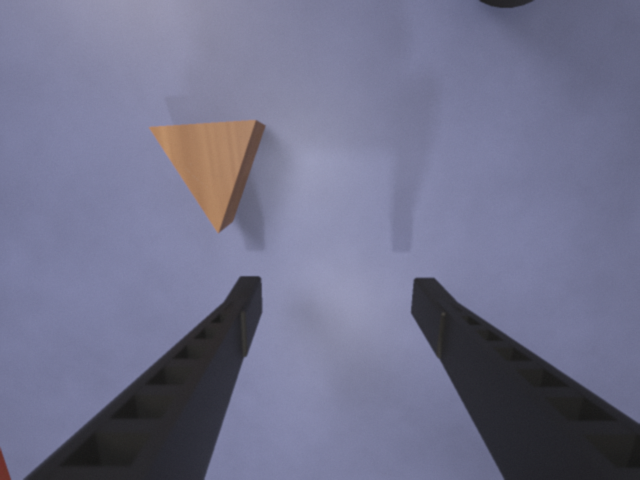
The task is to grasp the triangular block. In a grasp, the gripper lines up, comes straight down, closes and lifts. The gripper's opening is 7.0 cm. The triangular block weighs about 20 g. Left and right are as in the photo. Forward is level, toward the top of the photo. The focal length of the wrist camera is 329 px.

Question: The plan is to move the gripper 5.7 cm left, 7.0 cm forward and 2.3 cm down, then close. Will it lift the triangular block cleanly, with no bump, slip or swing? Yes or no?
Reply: Yes
